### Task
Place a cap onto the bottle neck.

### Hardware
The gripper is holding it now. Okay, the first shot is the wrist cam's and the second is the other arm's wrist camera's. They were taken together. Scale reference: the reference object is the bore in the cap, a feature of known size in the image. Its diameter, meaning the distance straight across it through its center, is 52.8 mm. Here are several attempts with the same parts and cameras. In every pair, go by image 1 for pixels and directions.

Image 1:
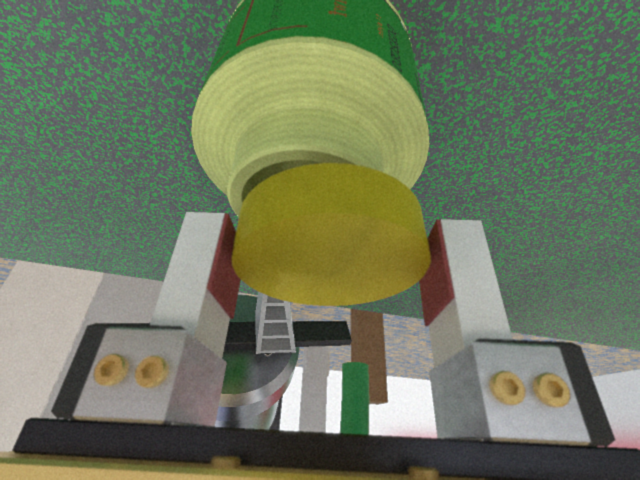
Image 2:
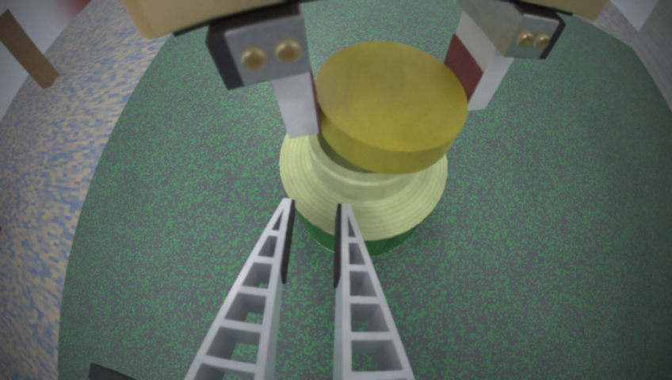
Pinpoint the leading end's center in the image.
(329, 227)
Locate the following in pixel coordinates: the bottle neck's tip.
(306, 207)

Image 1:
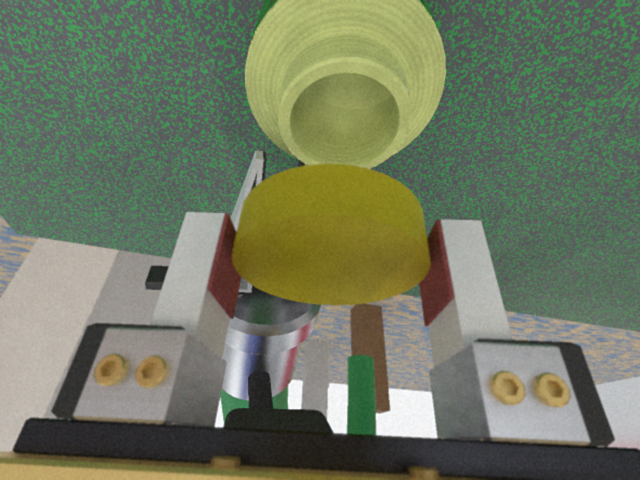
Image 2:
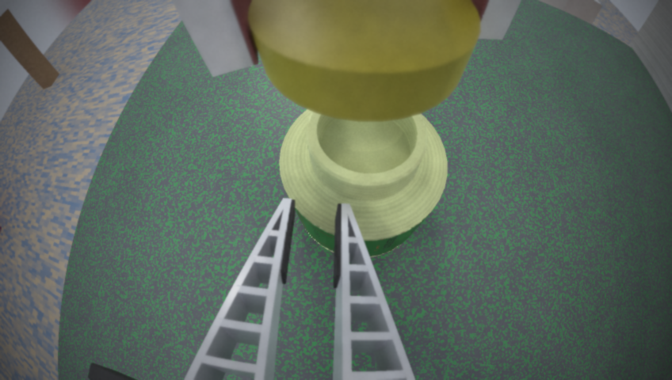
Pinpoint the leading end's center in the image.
(331, 227)
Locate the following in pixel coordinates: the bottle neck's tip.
(344, 126)

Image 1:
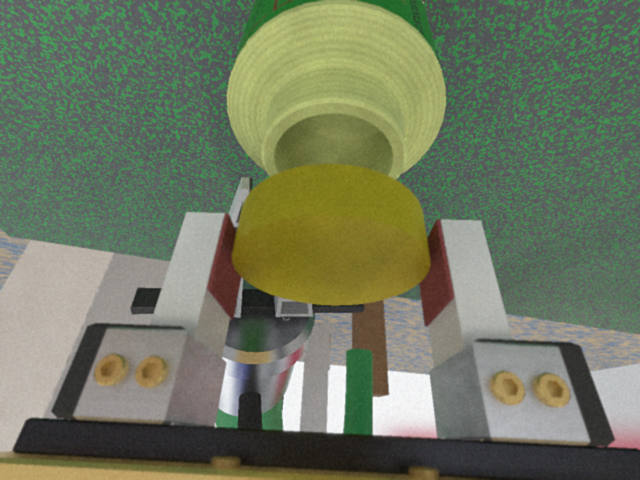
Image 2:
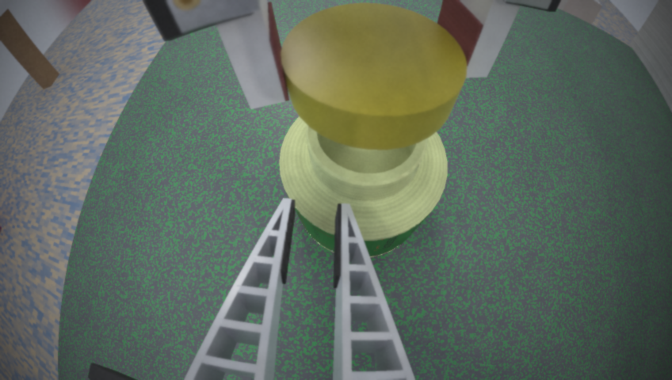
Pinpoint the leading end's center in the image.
(331, 227)
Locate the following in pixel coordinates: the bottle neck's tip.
(333, 163)
